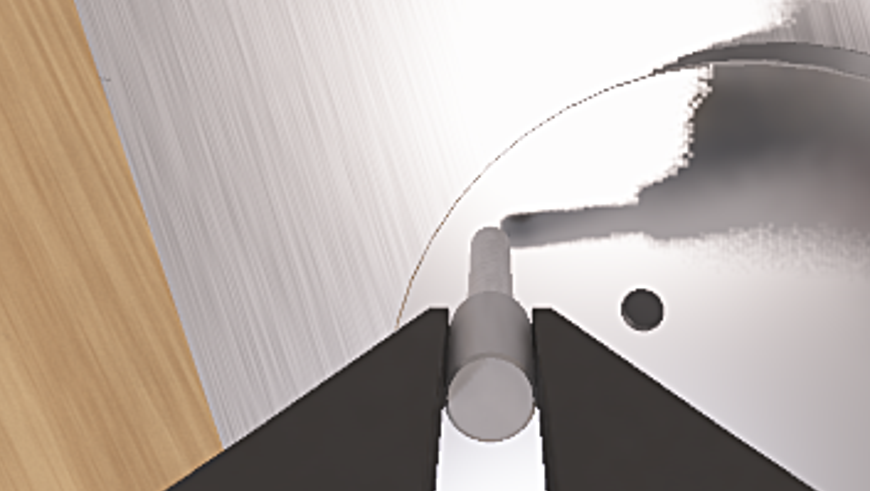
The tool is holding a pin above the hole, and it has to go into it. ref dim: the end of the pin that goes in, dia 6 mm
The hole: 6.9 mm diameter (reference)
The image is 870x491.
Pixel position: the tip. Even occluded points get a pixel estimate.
(490, 244)

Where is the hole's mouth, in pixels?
(642, 310)

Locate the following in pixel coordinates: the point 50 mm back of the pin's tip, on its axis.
(490, 333)

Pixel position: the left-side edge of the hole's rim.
(620, 308)

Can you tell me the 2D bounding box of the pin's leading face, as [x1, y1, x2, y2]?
[474, 229, 506, 260]

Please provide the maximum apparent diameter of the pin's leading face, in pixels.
32 px

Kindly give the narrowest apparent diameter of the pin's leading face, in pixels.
31 px

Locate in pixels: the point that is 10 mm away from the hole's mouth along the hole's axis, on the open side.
(630, 326)

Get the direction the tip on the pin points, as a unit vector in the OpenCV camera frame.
[0.00, -0.21, 0.98]

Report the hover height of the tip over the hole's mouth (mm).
7.7 mm

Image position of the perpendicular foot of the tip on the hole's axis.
(633, 322)

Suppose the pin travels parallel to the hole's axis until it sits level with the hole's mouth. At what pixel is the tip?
(504, 234)

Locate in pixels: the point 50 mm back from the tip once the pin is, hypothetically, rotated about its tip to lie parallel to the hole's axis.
(376, 328)

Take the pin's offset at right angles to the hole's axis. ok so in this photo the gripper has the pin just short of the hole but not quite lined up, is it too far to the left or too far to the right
too far to the left

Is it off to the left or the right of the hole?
left

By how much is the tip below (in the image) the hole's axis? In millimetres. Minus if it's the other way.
-10.6

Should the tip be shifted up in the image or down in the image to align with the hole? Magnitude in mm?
Down, 10.6 mm

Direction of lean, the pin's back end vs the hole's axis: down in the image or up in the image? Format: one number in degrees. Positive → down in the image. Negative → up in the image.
0
